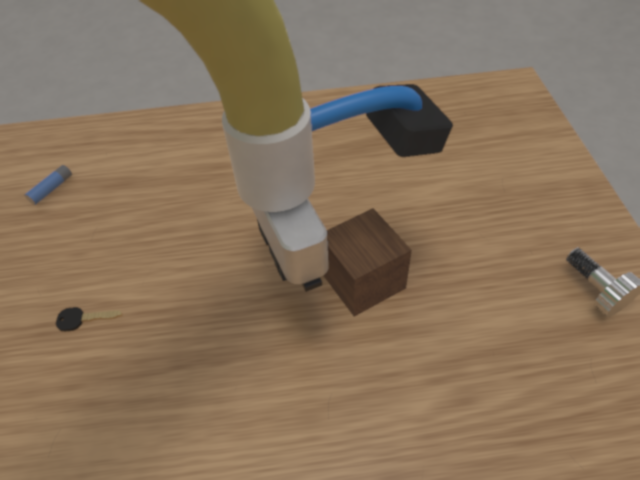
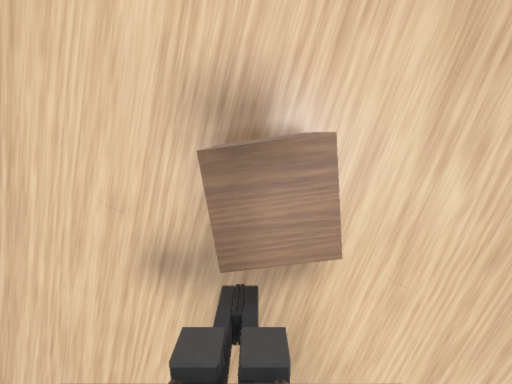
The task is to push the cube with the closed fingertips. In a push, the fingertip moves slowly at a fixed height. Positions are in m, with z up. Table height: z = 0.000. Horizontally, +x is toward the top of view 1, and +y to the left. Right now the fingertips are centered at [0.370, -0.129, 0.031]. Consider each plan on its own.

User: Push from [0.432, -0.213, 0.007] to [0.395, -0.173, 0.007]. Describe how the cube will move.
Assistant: It slides, and turns counterclockwise by about 40° (seen from above).

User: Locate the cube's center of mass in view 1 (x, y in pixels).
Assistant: [363, 262]

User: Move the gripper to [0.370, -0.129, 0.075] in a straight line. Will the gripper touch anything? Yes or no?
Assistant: No
